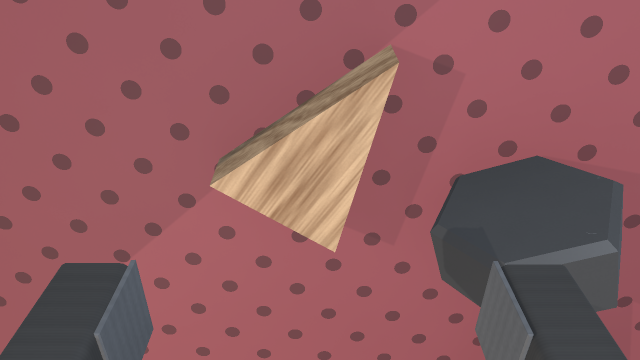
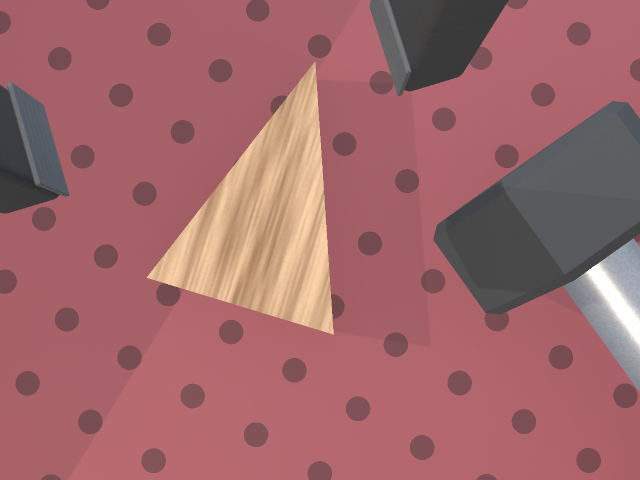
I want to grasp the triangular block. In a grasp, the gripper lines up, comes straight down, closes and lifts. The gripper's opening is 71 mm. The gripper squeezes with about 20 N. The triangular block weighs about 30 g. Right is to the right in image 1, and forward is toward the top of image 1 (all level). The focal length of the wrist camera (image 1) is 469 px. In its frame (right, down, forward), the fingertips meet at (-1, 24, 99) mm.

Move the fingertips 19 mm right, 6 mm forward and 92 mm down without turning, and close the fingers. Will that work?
Yes

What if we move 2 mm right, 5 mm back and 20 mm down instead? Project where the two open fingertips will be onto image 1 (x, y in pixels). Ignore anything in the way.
(180, 249) and (461, 250)

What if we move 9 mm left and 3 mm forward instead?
(97, 283) and (442, 284)

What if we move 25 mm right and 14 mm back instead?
(269, 340) and (582, 341)

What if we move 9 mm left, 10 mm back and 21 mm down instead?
(142, 265) and (417, 266)

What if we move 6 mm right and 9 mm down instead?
(183, 267) and (497, 268)

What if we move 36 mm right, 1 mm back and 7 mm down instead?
(318, 274) and (635, 275)

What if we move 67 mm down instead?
(208, 147) and (422, 148)

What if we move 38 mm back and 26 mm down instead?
(197, 323) and (433, 324)
